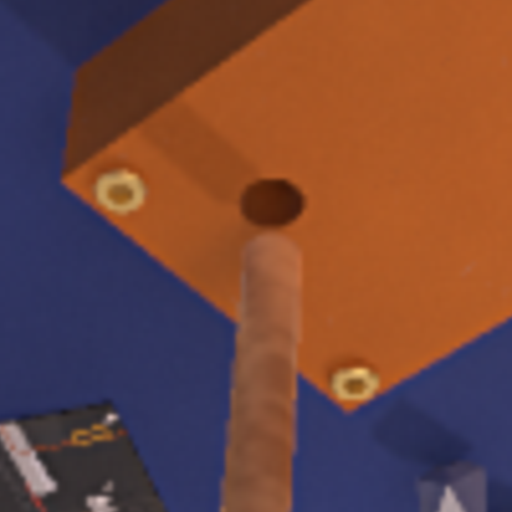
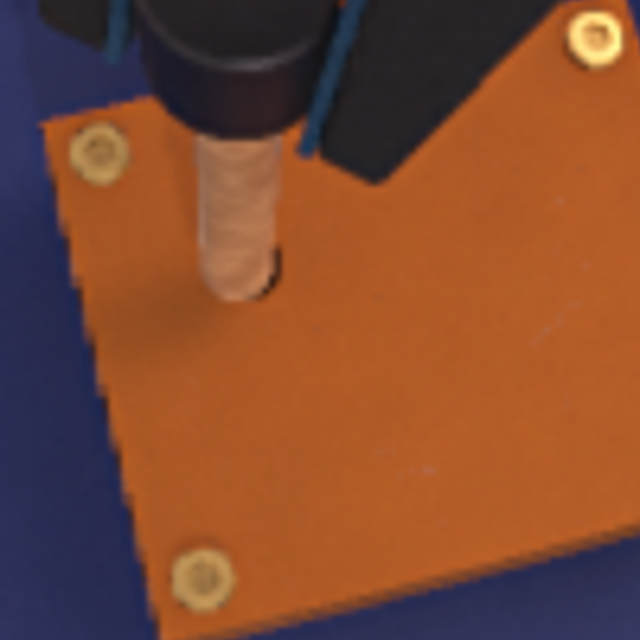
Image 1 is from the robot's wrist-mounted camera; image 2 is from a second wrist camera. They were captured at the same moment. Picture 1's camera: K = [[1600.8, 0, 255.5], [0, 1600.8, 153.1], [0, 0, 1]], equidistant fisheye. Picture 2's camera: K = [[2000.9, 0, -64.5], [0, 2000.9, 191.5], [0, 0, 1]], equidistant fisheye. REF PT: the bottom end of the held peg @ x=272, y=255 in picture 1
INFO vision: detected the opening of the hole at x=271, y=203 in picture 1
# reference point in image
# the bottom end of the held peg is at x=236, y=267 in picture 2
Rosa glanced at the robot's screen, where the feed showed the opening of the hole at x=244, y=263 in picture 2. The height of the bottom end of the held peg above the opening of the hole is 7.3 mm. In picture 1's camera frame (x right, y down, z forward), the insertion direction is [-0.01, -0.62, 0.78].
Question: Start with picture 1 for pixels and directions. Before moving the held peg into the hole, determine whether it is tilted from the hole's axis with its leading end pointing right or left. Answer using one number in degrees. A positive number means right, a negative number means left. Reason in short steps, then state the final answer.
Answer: Leading end at x=272, y=255
30 mm back along its center line: x=261, y=427
If it were straight, that would be at x=277, y=432
The difference has a component of 16.1 px left
At about 8.82 px/mm, that's 16.1 / 8.82 = 1.8 mm
Its back end leans asin(1.8 / 30) = 3° that way, so its leading end points right
Final answer: 3
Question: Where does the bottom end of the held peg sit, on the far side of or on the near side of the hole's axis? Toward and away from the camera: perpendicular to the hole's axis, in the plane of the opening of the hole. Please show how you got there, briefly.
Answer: Picture 1: leading end at x=272, y=255, hole at x=271, y=203
Picture 2: leading end at x=236, y=267, hole at x=244, y=263
Let g be the gap along the axis, d the offset away from picture 1's camera, and s the offset to the right in picture 1
s ≈ -0.1 mm
In picture 1 it looks 6.7 mm out along the axis: 0.65 g + 0.76 d = 6.7
In picture 2 it looks -0.6 mm out along the axis: 0.25 g - 0.94 d - 0.23 s = -0.6
Solving: g = 7.3 mm, d = 2.6 mm
Final answer: far side
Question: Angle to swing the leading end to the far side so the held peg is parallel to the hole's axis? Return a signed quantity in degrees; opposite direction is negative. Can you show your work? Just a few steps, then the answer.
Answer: If it were straight, the held peg would be seen about 42° from end-on
It's seen about 41° from end-on
Its back end leans 42 - 41 = 1° to the near side, so its leading end points to the far side
Final answer: -1
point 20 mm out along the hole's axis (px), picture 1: x=274, y=311
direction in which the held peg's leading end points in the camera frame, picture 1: [0.05, -0.60, 0.80]
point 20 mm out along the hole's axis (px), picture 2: x=254, y=212
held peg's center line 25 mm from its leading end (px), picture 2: x=237, y=186
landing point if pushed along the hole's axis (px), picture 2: x=233, y=283
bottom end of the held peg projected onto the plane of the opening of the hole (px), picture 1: x=271, y=218
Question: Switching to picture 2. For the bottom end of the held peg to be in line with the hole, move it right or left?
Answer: right
